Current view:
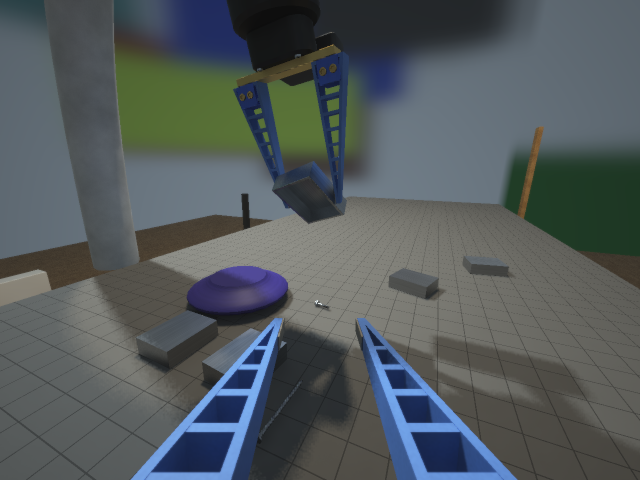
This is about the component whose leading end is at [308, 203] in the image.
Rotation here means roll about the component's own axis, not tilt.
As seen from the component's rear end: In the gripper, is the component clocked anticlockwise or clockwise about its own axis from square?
Clockwise
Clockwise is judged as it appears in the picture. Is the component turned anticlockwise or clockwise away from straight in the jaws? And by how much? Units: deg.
14° anticlockwise
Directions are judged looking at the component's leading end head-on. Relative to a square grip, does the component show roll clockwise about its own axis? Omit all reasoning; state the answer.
No
